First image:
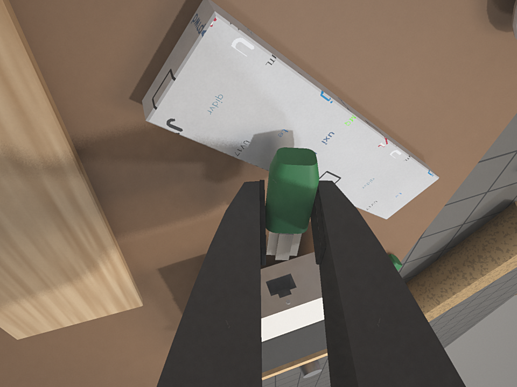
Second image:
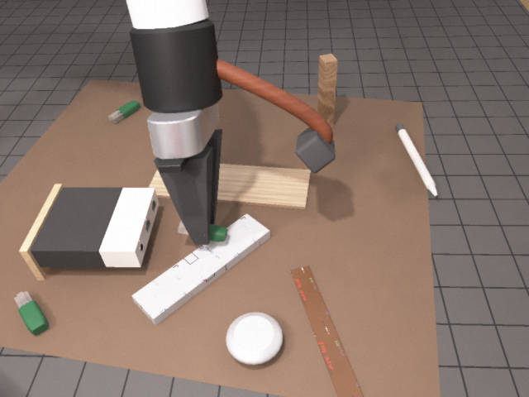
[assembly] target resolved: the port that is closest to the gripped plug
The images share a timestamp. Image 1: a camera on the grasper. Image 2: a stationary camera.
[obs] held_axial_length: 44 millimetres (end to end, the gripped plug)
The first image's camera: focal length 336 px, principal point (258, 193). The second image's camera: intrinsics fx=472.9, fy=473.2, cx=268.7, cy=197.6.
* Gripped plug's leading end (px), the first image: (281, 248)
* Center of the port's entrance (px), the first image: (281, 284)
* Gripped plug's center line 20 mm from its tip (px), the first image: (287, 212)
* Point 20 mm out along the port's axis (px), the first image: (281, 263)
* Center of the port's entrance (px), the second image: (148, 225)
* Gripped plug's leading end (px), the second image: (180, 226)
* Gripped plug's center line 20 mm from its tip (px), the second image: (200, 230)
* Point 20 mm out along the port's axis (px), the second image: (169, 226)
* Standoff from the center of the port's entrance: 30.2 mm
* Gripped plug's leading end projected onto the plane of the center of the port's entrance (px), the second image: (148, 226)
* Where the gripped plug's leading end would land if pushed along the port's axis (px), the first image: (280, 282)
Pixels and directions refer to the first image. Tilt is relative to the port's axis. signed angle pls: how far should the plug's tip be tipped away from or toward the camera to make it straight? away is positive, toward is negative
+8°
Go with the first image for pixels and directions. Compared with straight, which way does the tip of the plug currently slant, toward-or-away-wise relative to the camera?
Toward the camera
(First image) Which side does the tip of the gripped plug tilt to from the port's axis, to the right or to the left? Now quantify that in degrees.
6° left
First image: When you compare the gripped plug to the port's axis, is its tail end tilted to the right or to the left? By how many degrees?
6° right
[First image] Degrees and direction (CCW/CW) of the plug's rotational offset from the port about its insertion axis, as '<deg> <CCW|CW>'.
18 CW
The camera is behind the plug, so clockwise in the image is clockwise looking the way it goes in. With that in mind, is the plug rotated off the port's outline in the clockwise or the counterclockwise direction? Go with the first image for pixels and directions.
It's rotated off in the clockwise direction.
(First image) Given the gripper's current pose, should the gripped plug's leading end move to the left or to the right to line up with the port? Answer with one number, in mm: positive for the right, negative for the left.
0.2
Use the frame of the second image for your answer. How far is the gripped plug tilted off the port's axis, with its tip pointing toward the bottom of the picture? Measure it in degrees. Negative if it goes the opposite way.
-10
